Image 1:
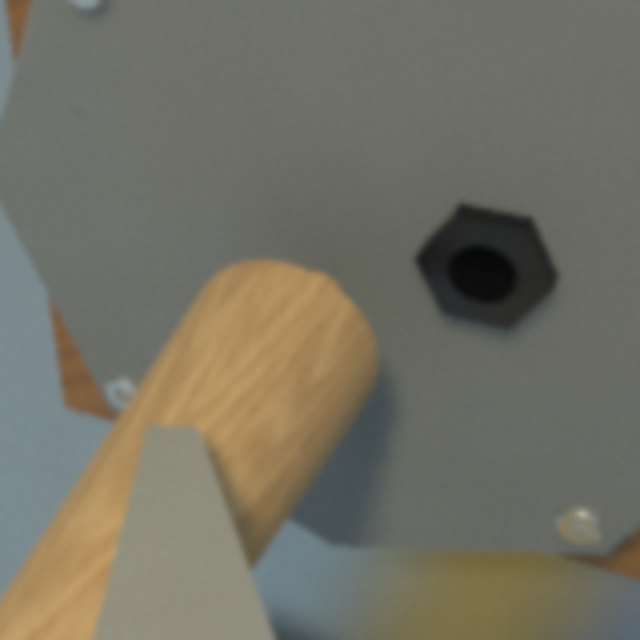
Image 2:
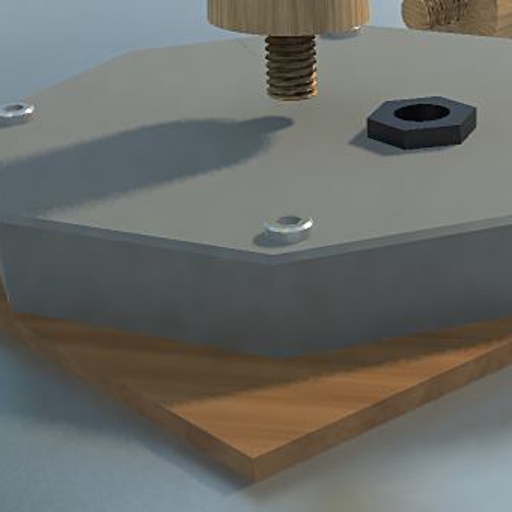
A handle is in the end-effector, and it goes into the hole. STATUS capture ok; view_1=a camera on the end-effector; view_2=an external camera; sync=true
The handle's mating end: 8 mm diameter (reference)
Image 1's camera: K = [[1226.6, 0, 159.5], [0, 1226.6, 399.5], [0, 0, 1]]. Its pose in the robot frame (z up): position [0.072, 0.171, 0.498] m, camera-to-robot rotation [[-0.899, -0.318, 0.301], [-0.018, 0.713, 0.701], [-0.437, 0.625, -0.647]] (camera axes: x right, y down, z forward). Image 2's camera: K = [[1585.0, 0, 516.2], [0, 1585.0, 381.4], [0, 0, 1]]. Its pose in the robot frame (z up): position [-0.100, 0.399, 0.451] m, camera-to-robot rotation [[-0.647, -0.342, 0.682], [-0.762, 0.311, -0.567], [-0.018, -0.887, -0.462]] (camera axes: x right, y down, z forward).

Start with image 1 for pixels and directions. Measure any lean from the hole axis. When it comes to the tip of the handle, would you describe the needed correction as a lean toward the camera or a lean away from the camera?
Toward
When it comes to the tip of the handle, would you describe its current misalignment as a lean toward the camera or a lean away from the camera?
Away
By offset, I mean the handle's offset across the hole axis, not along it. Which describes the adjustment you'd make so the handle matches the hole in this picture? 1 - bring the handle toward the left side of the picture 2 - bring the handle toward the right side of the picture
2
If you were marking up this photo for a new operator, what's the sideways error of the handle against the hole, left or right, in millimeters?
Left, 16.6 mm
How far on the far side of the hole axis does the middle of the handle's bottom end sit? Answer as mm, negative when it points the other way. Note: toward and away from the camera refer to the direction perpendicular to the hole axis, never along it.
14.7
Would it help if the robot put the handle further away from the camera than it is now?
No
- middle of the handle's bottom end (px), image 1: [316, 295]
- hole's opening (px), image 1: [482, 274]
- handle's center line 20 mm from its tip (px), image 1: [258, 384]
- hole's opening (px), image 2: [421, 112]
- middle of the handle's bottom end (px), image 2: [292, 94]
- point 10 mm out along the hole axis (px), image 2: [418, 47]
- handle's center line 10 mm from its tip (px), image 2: [289, 30]
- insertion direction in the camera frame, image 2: [0.02, 0.89, 0.46]
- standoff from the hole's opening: 0.6 mm
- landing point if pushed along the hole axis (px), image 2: [292, 98]
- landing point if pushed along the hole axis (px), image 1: [318, 293]
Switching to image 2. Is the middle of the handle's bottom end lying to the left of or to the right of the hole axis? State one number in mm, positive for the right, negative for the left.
-19.5
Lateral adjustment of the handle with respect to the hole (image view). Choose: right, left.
Right
